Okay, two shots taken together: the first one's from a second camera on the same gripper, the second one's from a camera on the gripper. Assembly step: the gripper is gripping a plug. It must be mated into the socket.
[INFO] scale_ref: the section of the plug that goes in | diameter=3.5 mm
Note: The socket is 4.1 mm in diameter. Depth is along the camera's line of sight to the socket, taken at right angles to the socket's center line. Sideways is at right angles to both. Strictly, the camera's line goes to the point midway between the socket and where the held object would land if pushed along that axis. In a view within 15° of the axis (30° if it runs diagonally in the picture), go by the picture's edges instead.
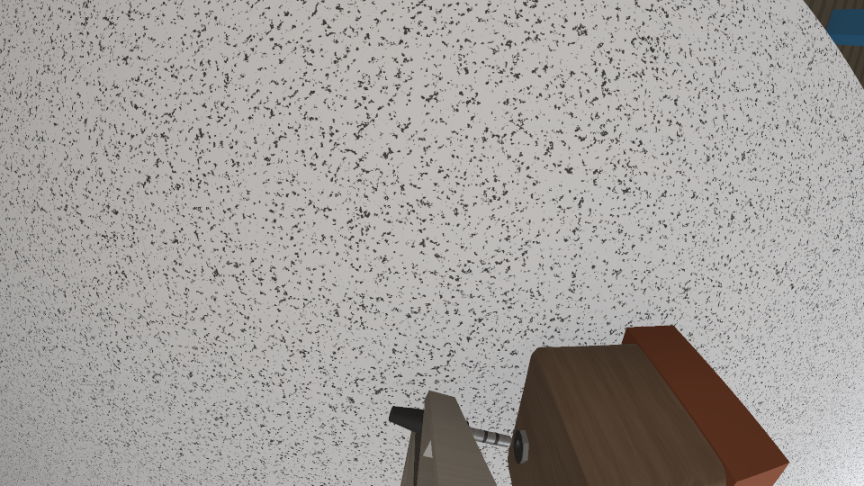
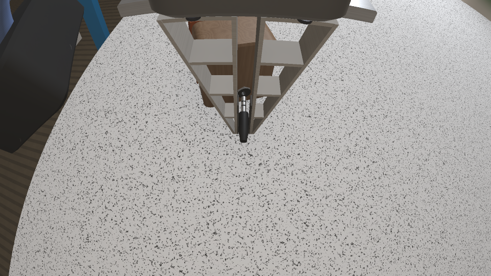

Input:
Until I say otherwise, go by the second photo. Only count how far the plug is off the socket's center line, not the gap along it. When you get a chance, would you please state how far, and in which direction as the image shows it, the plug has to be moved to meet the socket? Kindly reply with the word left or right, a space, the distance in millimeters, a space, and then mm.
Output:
right 1 mm
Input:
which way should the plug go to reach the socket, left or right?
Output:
right
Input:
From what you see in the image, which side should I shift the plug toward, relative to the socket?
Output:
The right
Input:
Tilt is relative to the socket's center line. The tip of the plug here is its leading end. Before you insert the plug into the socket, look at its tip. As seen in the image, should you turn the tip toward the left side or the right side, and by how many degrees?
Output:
The left side, 17 degrees
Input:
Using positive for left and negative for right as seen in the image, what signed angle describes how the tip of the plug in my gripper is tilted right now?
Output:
-17°
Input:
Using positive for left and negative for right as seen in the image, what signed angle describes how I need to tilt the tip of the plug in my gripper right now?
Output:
17°
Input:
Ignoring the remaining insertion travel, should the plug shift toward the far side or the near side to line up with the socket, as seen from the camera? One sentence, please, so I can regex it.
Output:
It should shift toward the near side.
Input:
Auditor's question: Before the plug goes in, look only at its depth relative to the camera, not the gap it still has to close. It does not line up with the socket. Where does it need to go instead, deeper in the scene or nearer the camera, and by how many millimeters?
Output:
Nearer the camera, 1 mm
